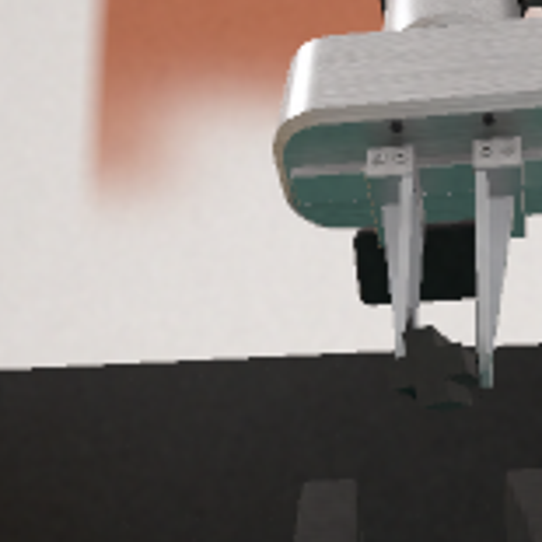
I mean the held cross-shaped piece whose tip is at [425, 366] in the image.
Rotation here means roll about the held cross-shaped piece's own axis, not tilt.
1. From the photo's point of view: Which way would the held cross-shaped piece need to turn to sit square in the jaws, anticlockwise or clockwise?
Clockwise
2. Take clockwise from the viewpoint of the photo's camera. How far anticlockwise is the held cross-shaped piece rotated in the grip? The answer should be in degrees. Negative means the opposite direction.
11
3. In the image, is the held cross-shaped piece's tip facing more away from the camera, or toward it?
Toward
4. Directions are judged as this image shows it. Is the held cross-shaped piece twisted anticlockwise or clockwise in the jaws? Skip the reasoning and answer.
Anticlockwise
